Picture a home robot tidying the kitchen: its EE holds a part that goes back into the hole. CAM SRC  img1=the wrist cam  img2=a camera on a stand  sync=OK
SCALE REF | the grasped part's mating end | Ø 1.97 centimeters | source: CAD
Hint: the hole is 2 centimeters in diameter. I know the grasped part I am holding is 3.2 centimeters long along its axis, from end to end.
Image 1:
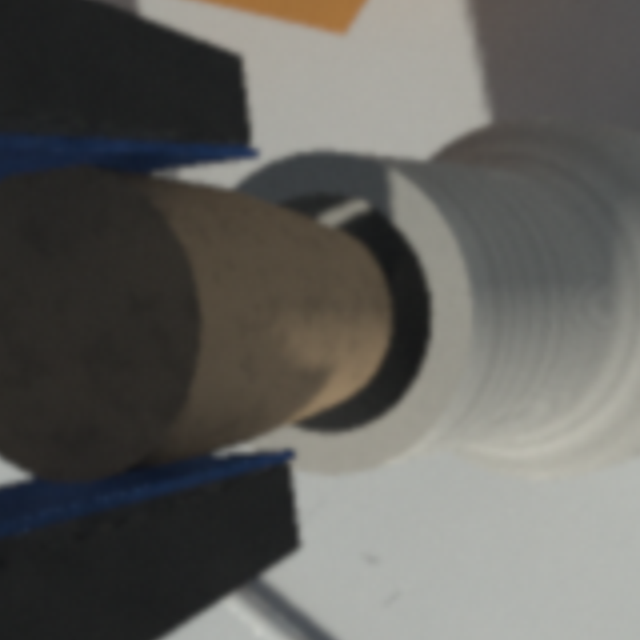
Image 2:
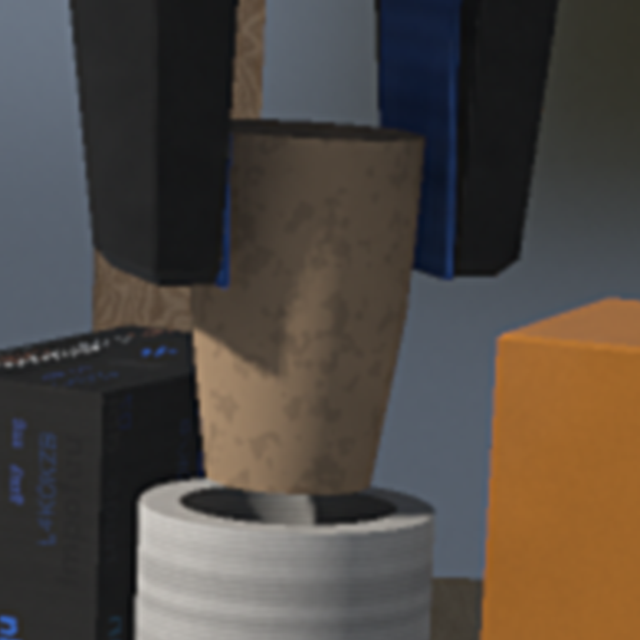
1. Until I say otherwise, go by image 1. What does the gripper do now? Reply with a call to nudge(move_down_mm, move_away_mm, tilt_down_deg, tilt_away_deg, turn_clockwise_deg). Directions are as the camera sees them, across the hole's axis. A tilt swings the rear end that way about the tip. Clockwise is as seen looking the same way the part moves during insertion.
nudge(0.0, -0.1, 1, 0, 0)
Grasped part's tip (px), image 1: [308, 314]
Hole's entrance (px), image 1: [323, 314]
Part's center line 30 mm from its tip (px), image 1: [78, 322]
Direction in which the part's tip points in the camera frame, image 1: [0.33, -0.06, 0.94]
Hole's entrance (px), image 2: [288, 504]
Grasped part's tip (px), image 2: [288, 479]
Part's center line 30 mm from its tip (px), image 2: [307, 147]
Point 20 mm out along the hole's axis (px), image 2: [297, 285]
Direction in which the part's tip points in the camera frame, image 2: [-0.06, 0.98, 0.20]
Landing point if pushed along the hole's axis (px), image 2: [287, 504]
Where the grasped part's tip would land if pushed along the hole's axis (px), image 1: [322, 314]
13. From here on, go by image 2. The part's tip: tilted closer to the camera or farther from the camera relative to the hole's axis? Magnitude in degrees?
0 deg
